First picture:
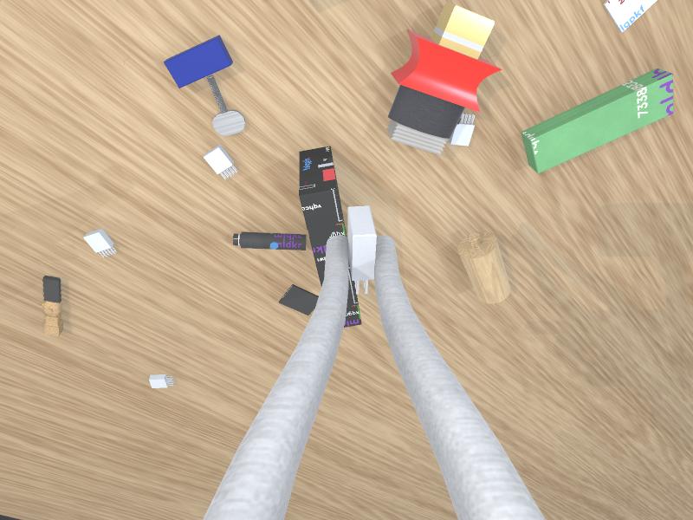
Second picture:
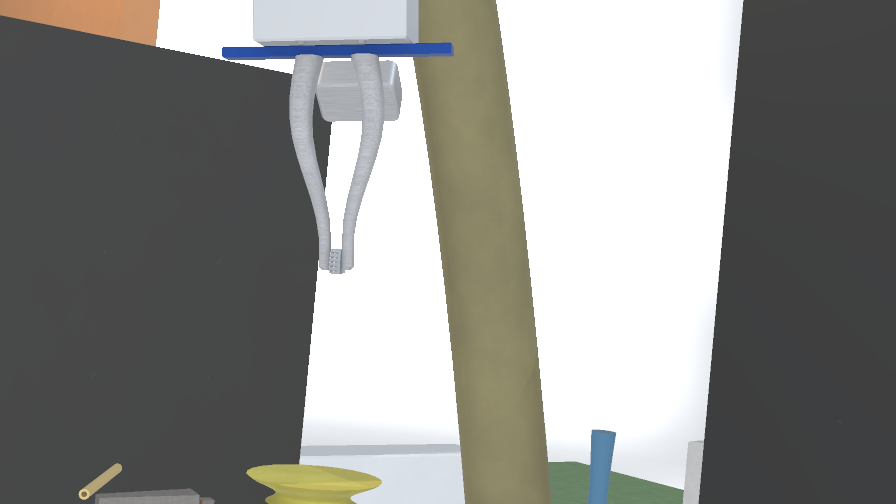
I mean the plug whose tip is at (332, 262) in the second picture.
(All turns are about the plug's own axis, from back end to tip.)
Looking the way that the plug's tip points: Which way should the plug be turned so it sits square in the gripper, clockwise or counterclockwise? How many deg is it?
5° clockwise
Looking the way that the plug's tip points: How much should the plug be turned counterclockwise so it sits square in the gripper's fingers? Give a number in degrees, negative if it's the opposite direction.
-5
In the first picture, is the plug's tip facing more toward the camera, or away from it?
Away
